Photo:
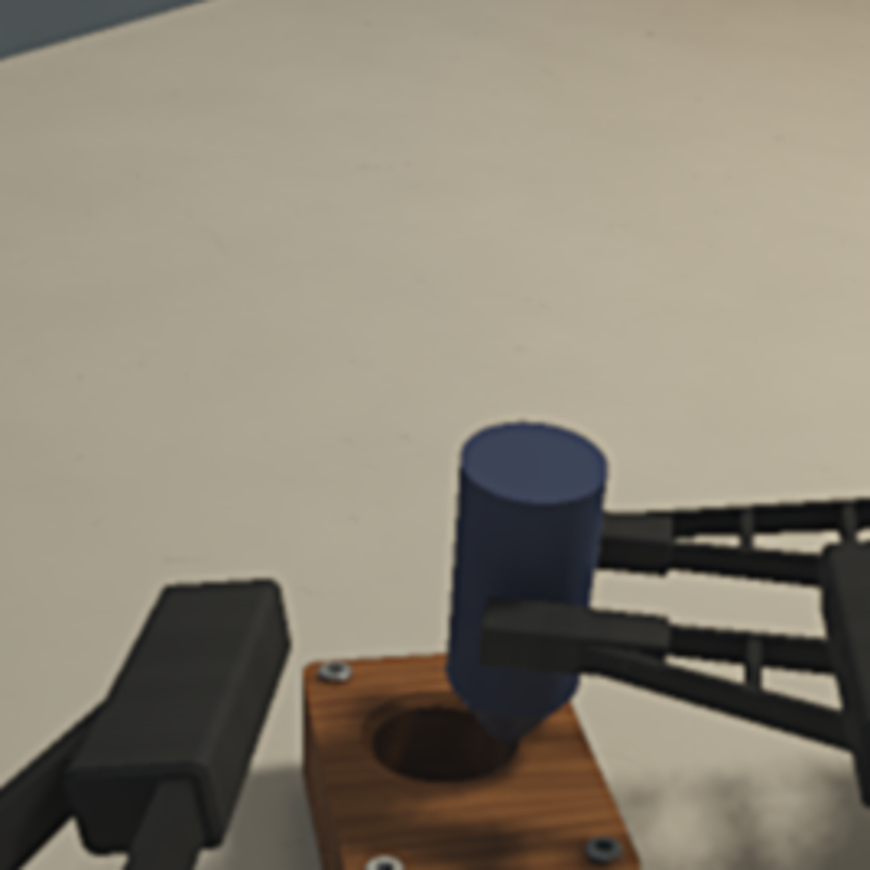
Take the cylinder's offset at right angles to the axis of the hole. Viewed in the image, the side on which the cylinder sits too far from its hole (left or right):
Right
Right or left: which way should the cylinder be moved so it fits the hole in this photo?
left
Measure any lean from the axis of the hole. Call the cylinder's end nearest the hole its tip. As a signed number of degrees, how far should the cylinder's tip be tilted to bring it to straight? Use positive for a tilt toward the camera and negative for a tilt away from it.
+6.4°
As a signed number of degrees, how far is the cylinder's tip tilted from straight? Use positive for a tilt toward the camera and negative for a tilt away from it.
-6.4°
